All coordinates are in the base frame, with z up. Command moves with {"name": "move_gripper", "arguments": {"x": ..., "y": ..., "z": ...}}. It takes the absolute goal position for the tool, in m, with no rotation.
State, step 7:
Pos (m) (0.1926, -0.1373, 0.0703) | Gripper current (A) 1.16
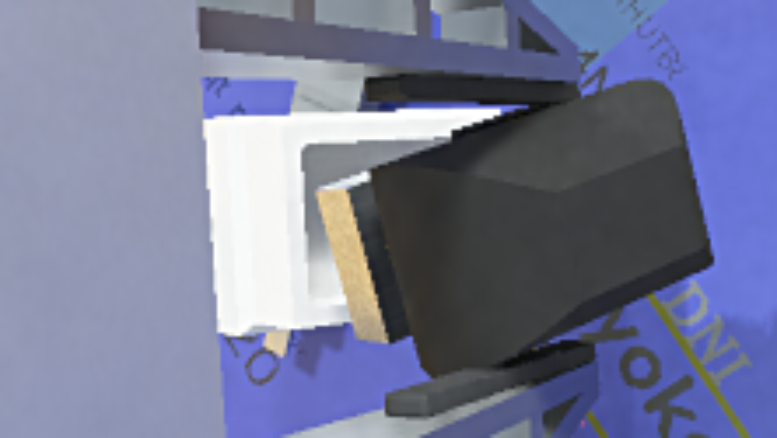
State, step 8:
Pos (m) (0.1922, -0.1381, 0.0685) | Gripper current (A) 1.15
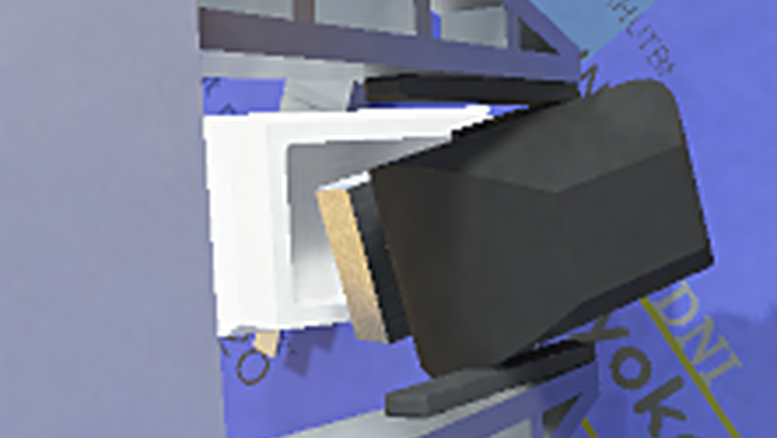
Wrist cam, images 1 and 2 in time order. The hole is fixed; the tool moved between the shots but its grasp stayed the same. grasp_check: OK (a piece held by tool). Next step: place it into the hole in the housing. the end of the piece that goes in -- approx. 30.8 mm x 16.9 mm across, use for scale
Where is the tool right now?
(0.1922, -0.1381, 0.0685)
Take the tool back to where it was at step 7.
{"name": "move_gripper", "arguments": {"x": 0.1926, "y": -0.1373, "z": 0.0703}}
